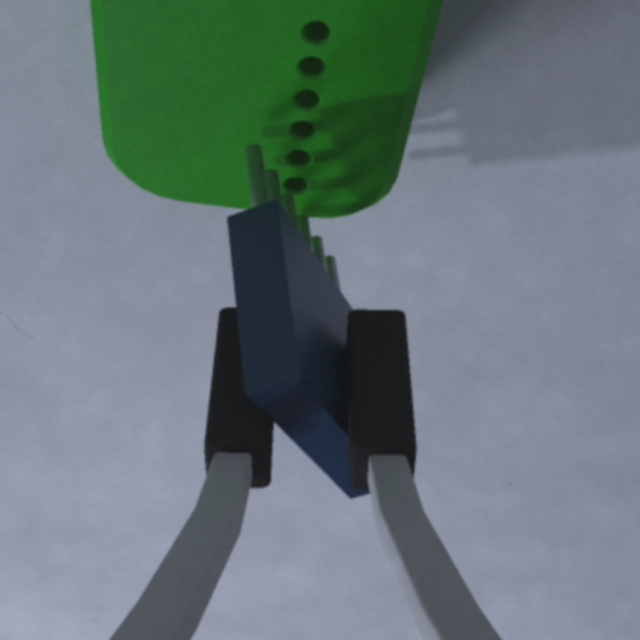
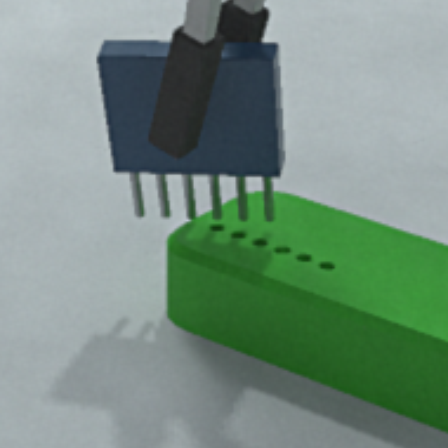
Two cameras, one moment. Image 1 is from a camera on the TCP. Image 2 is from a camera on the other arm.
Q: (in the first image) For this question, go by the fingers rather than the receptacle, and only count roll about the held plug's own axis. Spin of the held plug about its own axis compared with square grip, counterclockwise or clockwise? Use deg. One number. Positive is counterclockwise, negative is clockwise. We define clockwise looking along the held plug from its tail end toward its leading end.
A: 22
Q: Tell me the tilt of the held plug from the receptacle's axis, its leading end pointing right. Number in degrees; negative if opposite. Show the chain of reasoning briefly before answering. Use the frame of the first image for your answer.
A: Leading end at (293, 208)
30 mm back along its center line: (323, 415)
If it were straight, that would be at (271, 416)
The difference has a component of 51.8 px right
At about 8.82 px/mm, that's 51.8 / 8.82 = 5.9 mm
Its tail end leans asin(5.9 / 30) = 11° that way, so its leading end points left
Final answer: -11
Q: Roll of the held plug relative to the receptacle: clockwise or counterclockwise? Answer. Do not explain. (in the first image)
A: counterclockwise
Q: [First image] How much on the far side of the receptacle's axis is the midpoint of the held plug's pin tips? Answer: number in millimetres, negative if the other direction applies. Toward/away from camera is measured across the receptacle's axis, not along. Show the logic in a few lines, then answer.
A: The first image: leading end at (293, 208), receptacle at (305, 116)
The second image: leading end at (204, 217), receptacle at (271, 246)
Let g be the gap along the axis, d the offset away from the first image's camera, and s the offset to the right in the first image
s ≈ -0.2 mm
In the first image it looks 11.7 mm out along the axis: 0.73 g + 0.69 d = 11.7
In the second image it looks -13.0 mm across the axis (right is positive): -0.84 d - 0.55 s = -13.0
Solving: g = 1.3 mm, d = 15.6 mm
Final answer: 15.6
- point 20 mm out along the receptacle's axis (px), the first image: (290, 254)
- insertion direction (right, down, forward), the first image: [0.07, -0.85, 0.53]
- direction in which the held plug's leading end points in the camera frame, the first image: [-0.12, -0.85, 0.52]
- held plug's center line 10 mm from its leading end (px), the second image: (199, 170)
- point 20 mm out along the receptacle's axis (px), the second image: (276, 141)
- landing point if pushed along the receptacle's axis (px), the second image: (204, 223)
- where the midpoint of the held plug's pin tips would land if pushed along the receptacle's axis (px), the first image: (294, 201)
